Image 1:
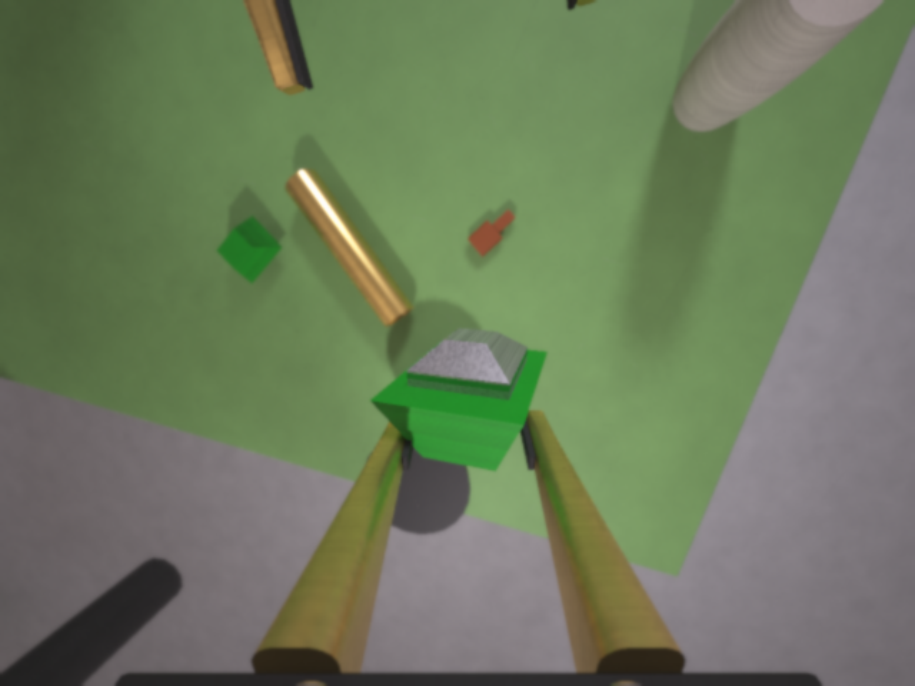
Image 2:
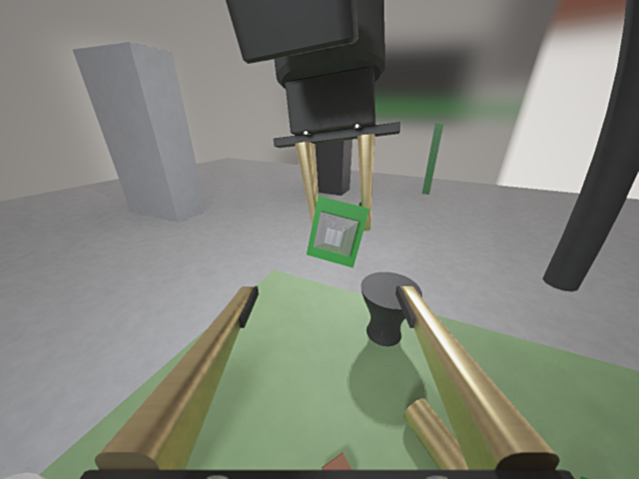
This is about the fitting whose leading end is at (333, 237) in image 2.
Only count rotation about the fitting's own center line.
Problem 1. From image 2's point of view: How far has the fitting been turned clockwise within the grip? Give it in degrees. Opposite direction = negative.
18
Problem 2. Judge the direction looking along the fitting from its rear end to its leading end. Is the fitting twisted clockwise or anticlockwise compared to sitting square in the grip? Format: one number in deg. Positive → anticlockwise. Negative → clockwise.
18
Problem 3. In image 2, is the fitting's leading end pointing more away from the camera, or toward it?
Toward
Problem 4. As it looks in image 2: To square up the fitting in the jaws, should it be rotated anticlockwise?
Yes
